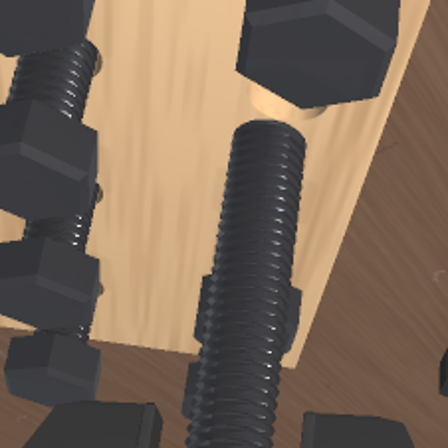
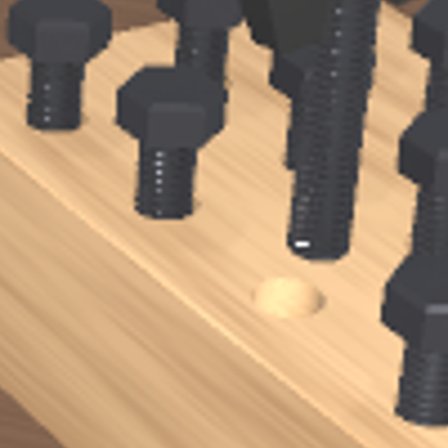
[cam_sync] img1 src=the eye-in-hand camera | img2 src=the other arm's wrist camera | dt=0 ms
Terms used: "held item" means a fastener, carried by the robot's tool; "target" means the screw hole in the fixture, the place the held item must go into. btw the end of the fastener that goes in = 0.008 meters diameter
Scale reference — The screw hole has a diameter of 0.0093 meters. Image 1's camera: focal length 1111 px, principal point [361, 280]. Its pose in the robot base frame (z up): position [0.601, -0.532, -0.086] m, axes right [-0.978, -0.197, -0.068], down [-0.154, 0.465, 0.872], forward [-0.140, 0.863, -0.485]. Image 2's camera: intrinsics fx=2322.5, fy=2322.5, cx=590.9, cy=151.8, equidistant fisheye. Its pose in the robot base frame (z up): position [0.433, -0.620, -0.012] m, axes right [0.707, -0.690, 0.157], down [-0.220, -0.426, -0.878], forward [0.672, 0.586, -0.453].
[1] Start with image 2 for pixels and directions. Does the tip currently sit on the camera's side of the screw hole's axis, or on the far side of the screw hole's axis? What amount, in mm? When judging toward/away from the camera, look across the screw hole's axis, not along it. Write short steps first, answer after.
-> Image 2: tip at [317, 247], screw hole at [288, 298]
Image 1: tip at [269, 140], screw hole at [288, 95]
Let g be the gap along the axis, d the offset away from image 2's camera, and s the offset to the right in image 2
s ≈ 3.0 mm
In image 2 it looks 6.6 mm out along the axis: 0.85 g + 0.52 d = 6.6
In image 1 it looks -1.4 mm across the axis (right is positive): -0.71 d - 0.71 s = -1.4
Solving: g = 8.4 mm, d = -1.0 mm
Final answer: 1.0 mm to the camera's side
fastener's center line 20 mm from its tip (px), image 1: [247, 307]
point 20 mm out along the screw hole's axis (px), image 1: [269, 249]
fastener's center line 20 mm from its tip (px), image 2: [335, 101]
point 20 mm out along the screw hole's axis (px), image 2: [303, 157]
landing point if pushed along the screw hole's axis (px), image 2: [311, 305]
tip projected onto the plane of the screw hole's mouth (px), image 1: [277, 78]
